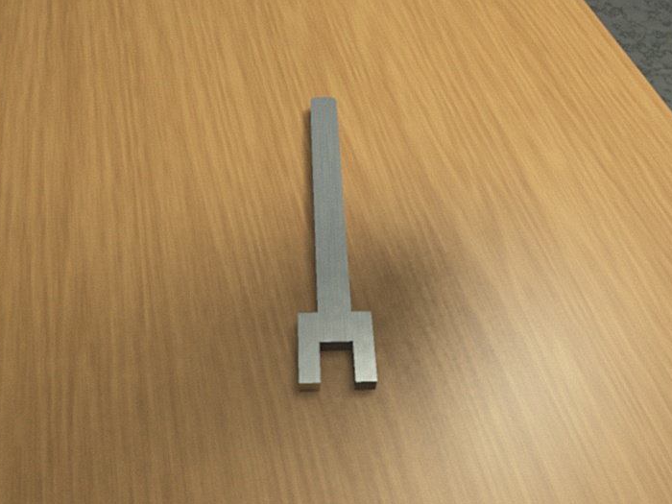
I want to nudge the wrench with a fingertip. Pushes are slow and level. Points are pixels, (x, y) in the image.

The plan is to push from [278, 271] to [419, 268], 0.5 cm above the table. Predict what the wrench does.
It slides, and turns counterclockwise by about 30° (seen from above).
